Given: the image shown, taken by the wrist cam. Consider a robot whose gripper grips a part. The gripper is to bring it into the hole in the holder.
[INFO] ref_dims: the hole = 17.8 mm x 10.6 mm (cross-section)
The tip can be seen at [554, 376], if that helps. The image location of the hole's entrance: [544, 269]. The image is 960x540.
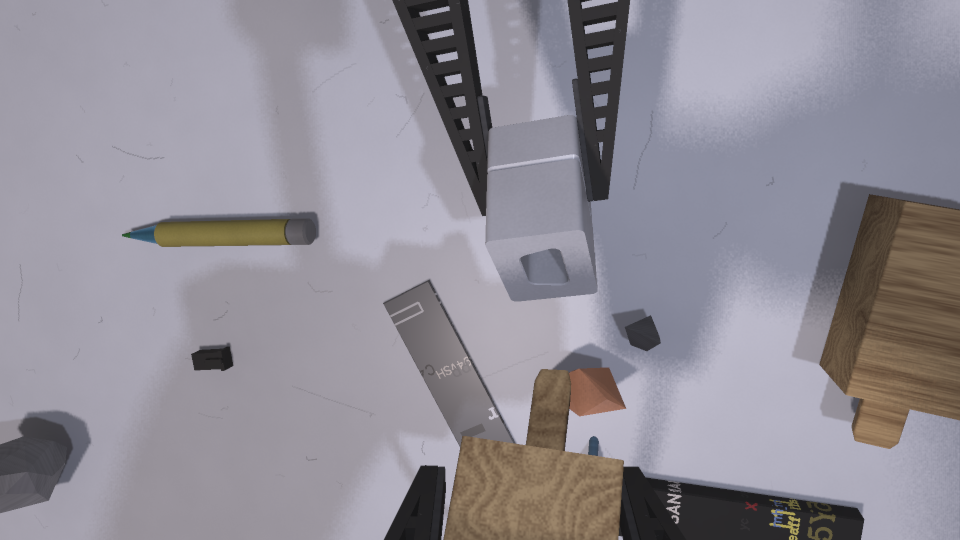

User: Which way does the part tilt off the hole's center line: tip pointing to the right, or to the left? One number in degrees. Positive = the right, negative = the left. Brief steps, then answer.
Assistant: Tip at [554, 376]
30 mm back along its center line: [538, 507]
If it were straight, that would be at [559, 507]
The difference has a component of 20.9 px to the left
At about 4.58 px/mm, that's 20.9 / 4.58 = 4.6 mm
Its rear end leans asin(4.6 / 30) = 9° that way, so its tip points to the right
So: 9
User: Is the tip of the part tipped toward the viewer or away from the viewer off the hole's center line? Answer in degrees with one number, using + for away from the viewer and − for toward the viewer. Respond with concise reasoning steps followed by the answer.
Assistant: If it were straight, the part would be seen about 68° from end-on
It's seen about 73° from end-on
Its rear end leans 73 - 68 = 5° away from the viewer, so its tip points toward the viewer
So: -5
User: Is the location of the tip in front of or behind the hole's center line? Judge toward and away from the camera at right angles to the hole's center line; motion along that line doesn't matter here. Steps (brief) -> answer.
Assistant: Tip at [554, 376], hole at [544, 269]
Gap along the axis ≈ 27.6 mm
Pushed straight in, it lands at [551, 278]
Its miss has a component of 9.4 px away from the viewer
Scale that way ≈ 1.95 px/mm
Offset = 9.4 / 1.95 = 4.8 mm
So: Behind
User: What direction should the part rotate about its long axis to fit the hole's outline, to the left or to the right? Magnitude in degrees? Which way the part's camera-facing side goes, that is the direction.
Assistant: 9° left
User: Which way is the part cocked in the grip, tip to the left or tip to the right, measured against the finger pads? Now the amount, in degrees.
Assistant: 9° right
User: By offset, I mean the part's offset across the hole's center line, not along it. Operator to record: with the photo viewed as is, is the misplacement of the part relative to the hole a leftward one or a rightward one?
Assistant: Rightward
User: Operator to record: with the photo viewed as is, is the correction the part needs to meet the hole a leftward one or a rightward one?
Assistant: Leftward
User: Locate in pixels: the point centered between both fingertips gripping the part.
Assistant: [529, 478]
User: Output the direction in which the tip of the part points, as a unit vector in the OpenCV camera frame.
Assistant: [0.17, -0.88, 0.44]
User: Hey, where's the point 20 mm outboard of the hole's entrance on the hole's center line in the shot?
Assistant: [546, 339]
